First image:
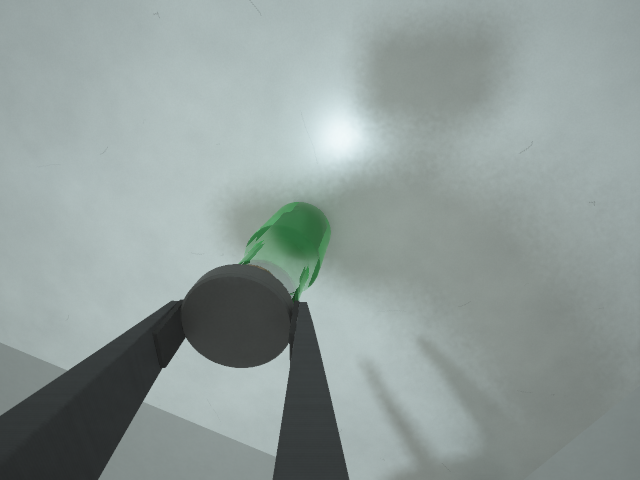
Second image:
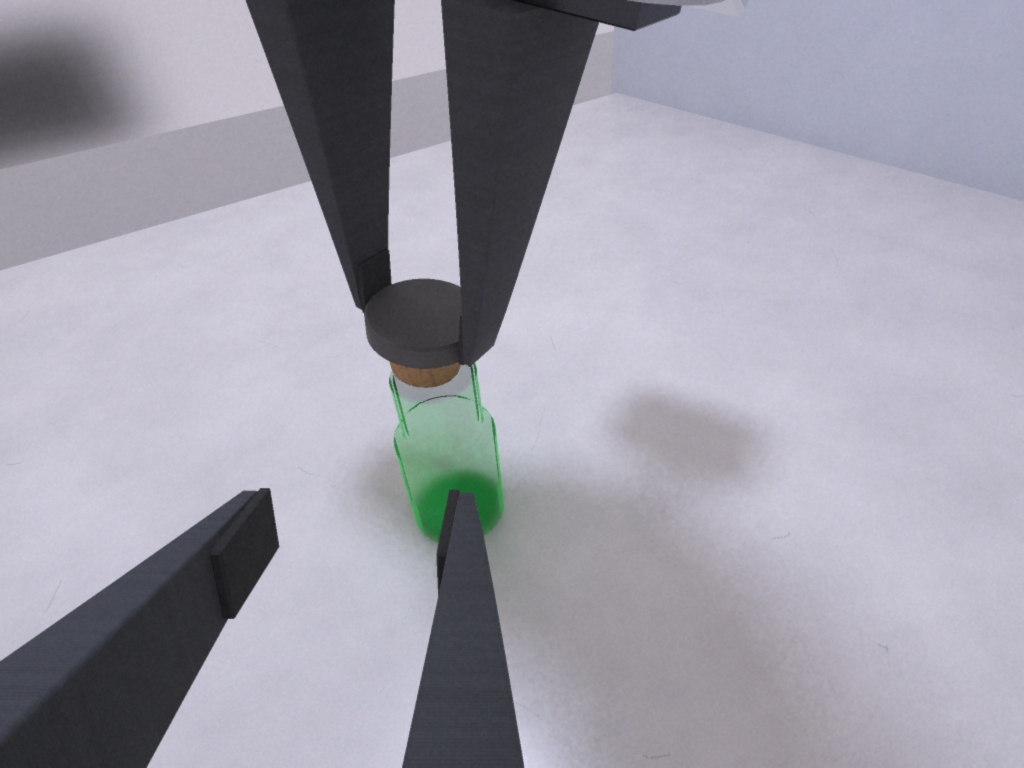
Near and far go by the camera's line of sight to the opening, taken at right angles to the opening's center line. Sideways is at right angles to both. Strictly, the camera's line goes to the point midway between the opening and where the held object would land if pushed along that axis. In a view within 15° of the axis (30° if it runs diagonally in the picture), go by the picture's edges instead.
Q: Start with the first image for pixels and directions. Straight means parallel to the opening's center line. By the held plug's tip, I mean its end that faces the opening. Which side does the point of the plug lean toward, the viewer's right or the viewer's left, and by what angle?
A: The viewer's left, 6°
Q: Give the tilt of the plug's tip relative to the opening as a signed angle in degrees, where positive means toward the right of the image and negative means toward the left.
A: -6°
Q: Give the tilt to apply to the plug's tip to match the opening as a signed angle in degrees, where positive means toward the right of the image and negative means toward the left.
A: +6°
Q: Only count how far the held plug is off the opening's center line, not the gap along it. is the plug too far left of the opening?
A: yes
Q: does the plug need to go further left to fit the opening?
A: no
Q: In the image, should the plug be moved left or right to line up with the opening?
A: Right
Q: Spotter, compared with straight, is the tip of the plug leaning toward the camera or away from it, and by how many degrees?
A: Away from the camera, 7°
